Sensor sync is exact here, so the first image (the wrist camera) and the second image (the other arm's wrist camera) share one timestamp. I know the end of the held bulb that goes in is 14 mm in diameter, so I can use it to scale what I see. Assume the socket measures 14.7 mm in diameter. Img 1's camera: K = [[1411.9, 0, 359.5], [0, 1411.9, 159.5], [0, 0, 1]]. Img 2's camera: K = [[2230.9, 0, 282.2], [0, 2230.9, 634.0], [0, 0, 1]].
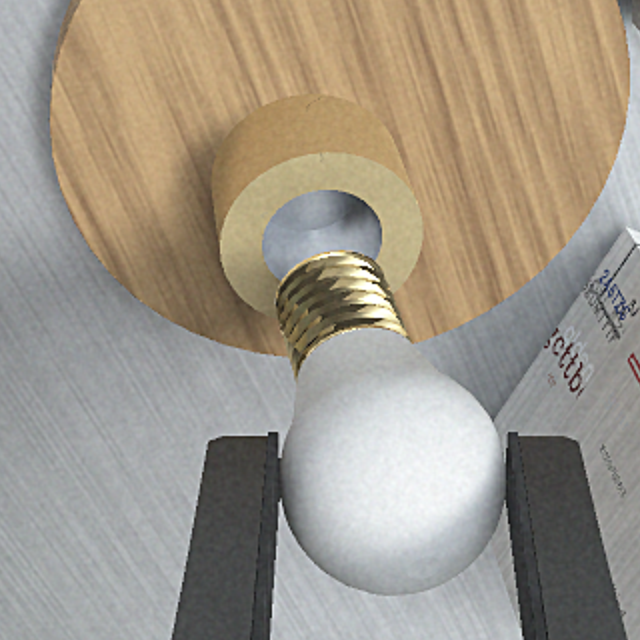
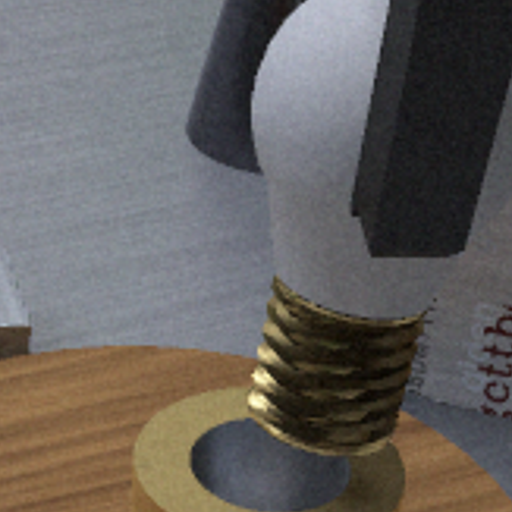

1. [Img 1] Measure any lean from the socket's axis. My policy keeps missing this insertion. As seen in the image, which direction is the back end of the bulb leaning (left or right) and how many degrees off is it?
Right, 3 degrees

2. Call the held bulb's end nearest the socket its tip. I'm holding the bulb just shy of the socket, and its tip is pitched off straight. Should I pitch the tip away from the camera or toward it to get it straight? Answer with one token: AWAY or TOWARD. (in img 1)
AWAY

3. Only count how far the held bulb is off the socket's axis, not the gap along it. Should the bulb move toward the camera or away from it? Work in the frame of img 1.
toward

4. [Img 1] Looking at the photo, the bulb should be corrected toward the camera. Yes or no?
Yes
